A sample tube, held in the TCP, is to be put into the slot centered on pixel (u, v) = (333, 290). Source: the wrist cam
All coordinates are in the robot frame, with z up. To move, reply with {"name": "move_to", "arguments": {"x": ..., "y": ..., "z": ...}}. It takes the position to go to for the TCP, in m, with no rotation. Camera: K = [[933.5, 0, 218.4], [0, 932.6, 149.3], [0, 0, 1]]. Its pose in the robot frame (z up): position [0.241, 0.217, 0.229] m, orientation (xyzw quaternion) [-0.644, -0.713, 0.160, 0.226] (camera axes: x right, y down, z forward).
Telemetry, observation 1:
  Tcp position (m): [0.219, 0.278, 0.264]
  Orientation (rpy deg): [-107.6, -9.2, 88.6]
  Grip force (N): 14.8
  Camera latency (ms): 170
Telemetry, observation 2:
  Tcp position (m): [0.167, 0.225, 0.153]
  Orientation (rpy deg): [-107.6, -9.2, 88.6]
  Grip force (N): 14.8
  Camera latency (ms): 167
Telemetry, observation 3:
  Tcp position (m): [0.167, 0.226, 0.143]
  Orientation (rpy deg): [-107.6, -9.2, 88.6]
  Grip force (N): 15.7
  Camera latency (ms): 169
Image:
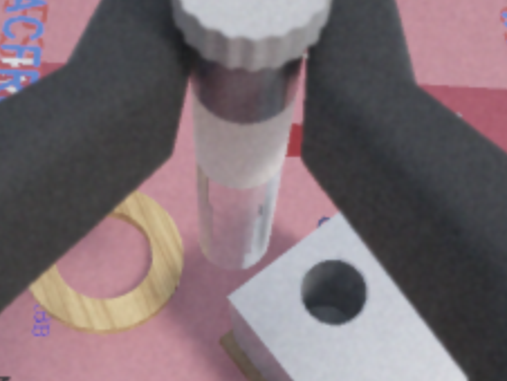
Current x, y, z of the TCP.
[0.167, 0.226, 0.143]
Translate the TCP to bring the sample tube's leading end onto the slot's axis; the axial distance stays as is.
{"name": "move_to", "arguments": {"x": 0.168, "y": 0.246, "z": 0.146}}
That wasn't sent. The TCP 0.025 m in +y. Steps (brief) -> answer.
Now at [0.167, 0.226, 0.143]
Move by [0.000, 0.025, 0.000]
x: 0.167 + 0.000 = 0.167
y: 0.226 + 0.025 = 0.251
z: 0.143 + 0.000 = 0.143
=> {"name": "move_to", "arguments": {"x": 0.167, "y": 0.251, "z": 0.143}}
